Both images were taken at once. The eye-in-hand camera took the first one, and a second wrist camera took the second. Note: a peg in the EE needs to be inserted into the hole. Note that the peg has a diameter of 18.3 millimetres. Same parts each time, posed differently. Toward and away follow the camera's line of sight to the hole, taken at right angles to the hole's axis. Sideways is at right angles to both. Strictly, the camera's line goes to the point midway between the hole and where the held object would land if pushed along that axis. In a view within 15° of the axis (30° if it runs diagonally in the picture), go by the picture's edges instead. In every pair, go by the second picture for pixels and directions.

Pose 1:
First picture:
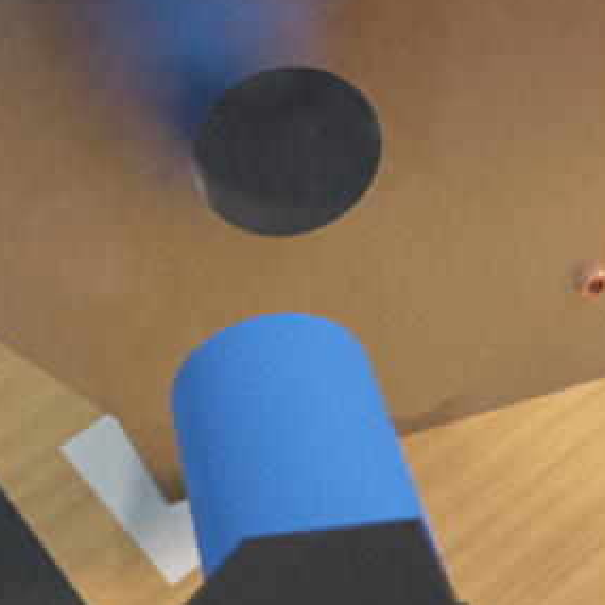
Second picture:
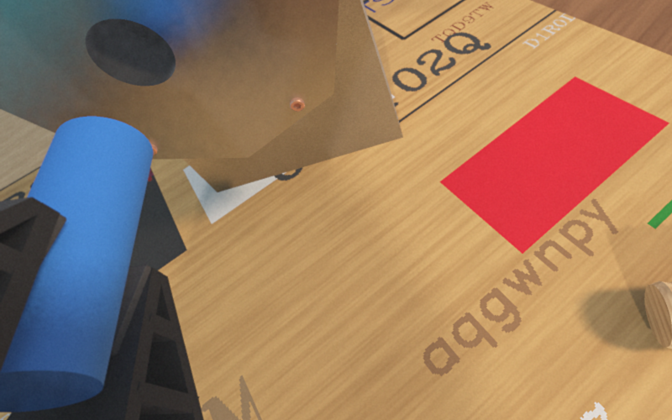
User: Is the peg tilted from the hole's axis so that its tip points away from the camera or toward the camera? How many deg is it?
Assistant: away, 2°
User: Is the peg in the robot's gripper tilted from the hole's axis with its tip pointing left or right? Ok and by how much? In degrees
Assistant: left, 1°

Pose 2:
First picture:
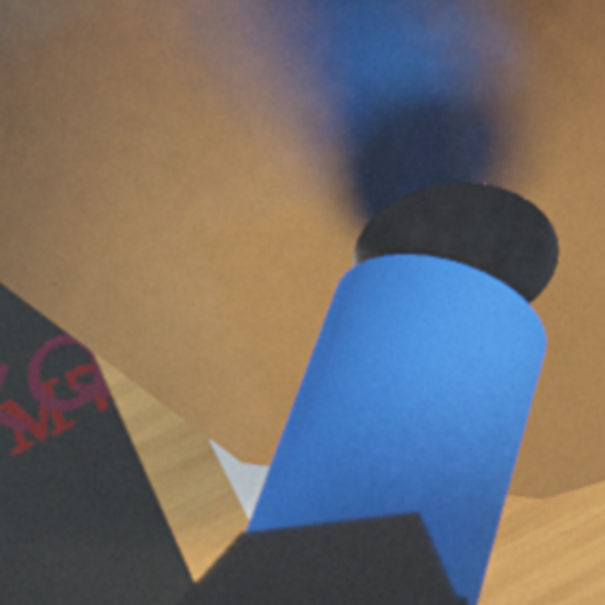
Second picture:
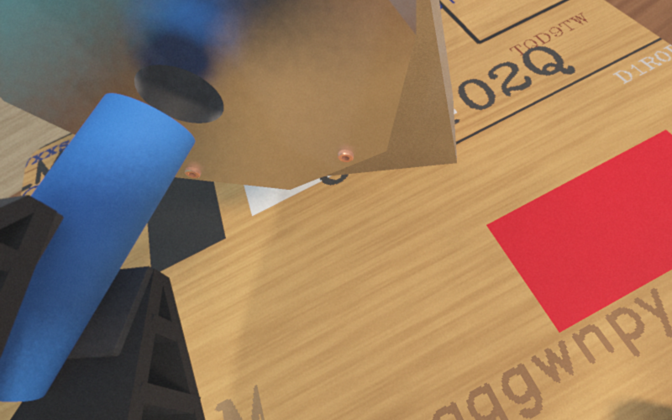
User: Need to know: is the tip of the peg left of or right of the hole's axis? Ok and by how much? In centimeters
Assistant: left, 0.31 cm
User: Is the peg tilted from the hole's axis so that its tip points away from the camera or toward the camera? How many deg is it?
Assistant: toward, 17°
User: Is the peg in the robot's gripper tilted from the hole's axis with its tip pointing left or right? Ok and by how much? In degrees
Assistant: right, 7°

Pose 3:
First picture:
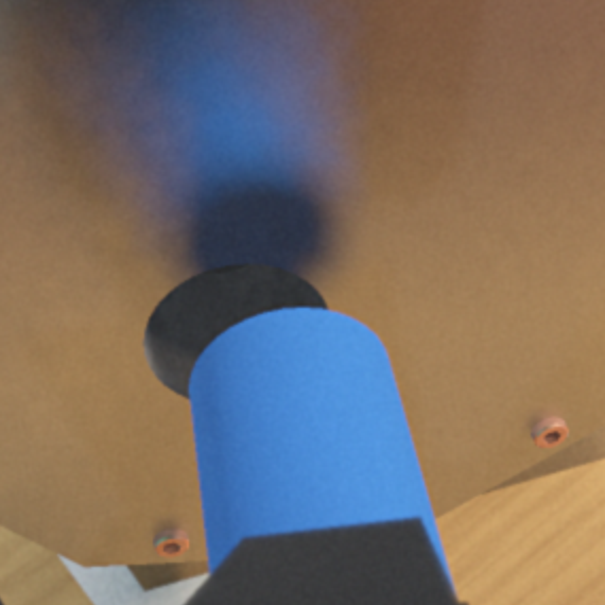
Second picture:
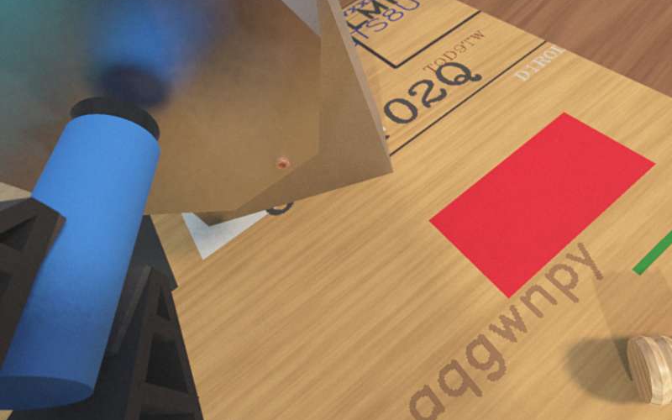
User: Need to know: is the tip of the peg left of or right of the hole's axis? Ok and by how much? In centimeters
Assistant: right, 0.07 cm
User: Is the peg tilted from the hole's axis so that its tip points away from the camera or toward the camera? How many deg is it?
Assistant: toward, 1°
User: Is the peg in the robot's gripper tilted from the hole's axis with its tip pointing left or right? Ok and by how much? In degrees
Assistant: right, 1°
